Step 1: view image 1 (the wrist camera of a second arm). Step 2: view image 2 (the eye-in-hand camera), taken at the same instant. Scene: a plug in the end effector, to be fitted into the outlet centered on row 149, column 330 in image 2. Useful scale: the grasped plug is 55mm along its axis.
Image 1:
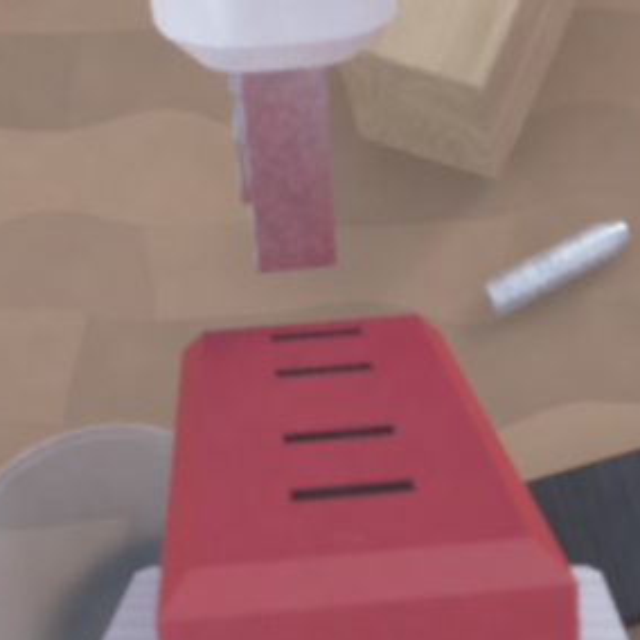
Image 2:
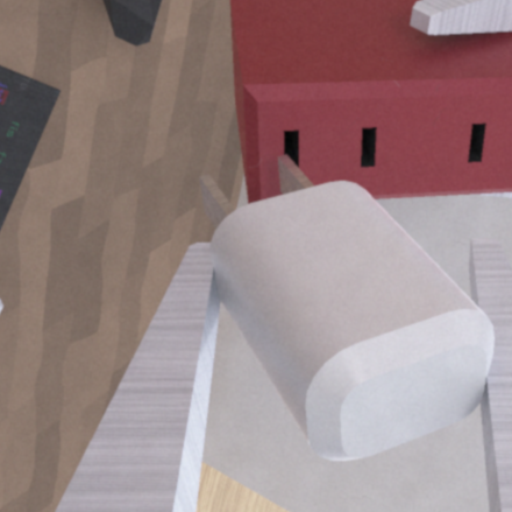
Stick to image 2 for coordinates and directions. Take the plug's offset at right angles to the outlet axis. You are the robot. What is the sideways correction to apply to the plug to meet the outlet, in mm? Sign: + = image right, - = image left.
+14.4 mm
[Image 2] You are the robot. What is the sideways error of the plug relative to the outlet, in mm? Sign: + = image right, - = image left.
-14.4 mm
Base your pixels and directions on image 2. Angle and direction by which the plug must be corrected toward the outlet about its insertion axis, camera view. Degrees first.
4° clockwise
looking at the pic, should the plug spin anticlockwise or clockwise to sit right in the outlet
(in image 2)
clockwise
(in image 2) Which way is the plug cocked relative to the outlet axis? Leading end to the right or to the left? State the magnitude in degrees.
17 degrees left
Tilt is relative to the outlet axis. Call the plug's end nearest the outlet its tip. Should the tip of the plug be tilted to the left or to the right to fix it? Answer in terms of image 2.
The tip should be tilted to the right.
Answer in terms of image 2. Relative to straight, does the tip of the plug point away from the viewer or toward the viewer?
toward
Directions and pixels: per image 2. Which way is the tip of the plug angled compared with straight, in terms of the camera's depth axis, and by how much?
Toward the camera, 3°
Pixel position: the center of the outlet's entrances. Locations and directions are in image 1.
[320, 351]
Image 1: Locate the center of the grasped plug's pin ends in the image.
[287, 233]
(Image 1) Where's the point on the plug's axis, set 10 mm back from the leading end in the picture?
[278, 116]
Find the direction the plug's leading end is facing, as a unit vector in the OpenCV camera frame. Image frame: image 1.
[0.02, 0.77, 0.63]
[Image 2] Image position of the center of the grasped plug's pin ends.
[244, 181]
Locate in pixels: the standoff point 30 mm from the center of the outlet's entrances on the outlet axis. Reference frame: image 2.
[359, 250]
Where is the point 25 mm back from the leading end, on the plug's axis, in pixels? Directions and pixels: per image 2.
[309, 265]
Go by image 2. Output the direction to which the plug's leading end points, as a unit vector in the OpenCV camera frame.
[-0.46, -0.54, 0.70]
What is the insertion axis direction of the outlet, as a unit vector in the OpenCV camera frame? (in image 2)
[-0.19, -0.59, 0.78]
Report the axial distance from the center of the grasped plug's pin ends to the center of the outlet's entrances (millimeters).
6.9
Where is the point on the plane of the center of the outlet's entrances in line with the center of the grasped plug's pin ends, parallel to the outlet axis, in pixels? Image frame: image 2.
[242, 160]
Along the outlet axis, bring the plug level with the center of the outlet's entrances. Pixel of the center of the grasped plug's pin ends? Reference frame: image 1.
[294, 316]
